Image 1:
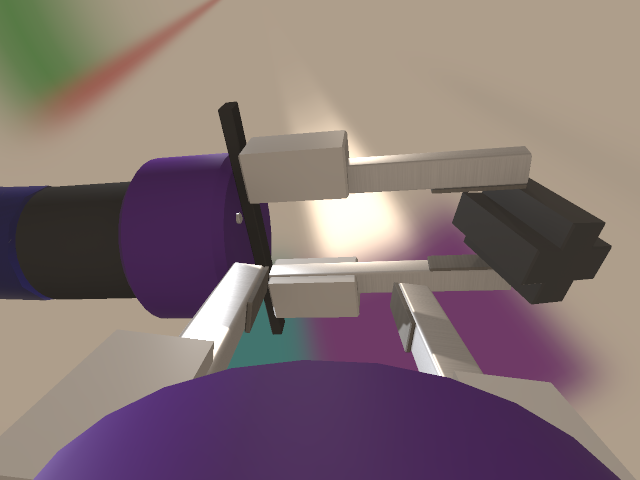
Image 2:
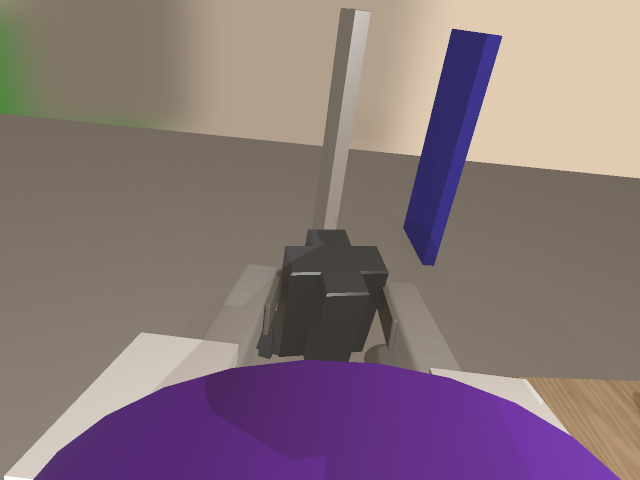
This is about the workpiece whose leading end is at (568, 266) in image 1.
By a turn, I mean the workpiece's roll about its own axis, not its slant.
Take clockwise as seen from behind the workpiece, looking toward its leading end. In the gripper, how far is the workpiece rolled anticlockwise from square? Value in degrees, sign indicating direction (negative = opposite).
15.0
